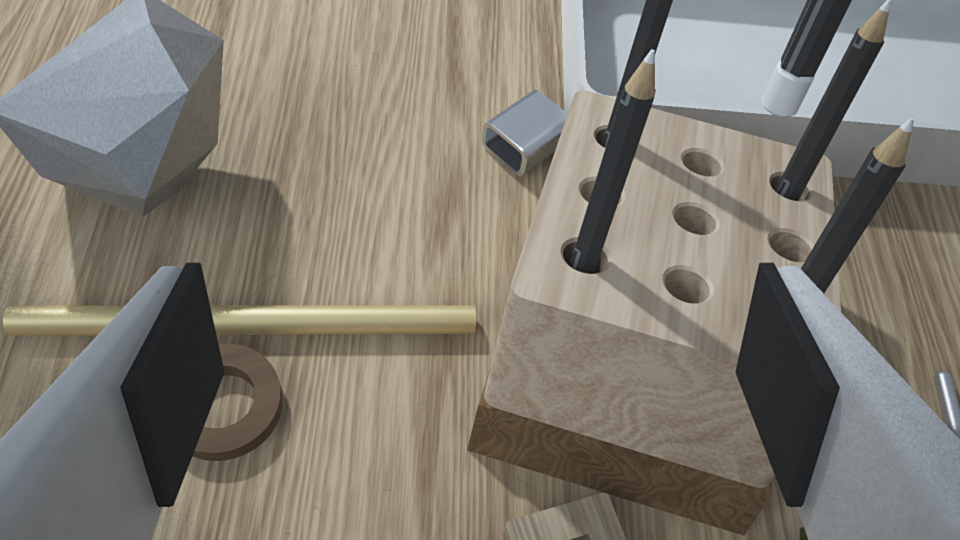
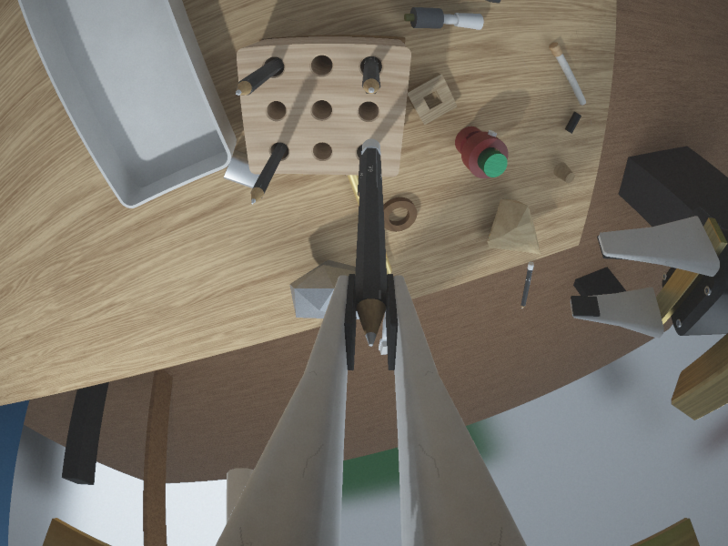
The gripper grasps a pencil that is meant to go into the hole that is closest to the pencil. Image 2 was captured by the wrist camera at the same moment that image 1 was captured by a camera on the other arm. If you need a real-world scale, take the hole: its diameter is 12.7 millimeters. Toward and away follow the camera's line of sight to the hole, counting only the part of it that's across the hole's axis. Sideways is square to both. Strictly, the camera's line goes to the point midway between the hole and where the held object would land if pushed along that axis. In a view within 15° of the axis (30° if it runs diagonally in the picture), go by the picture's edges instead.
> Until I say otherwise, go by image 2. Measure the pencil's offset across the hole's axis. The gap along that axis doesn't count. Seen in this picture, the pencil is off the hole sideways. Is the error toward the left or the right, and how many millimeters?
Toward the right, 1.6 mm
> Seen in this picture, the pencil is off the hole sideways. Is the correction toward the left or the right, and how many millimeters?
Toward the left, 1.6 mm
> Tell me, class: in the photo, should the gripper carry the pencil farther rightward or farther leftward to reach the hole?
It should carry it farther leftward.
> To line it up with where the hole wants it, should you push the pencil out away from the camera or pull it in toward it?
Push out
